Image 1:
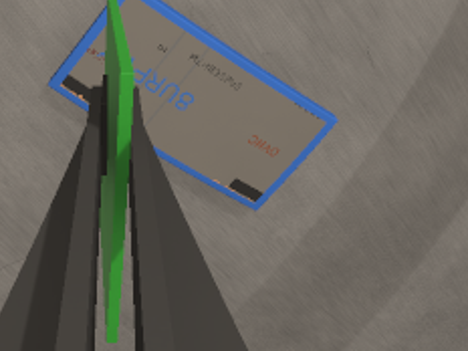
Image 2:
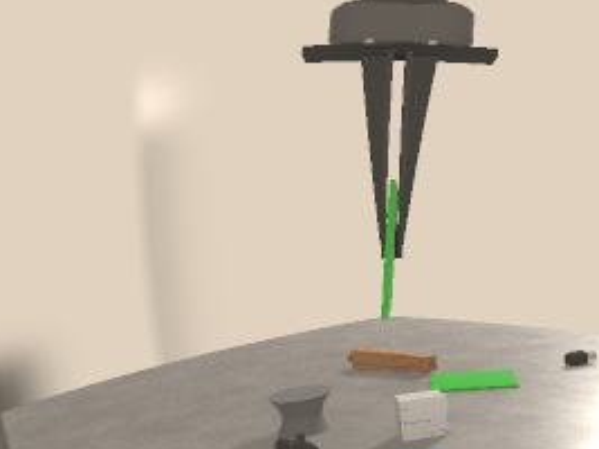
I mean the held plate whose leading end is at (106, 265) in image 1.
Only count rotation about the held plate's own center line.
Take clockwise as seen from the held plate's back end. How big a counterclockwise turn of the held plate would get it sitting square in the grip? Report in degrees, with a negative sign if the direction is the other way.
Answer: -3

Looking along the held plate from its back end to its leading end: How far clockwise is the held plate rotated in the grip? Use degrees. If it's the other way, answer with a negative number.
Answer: -3
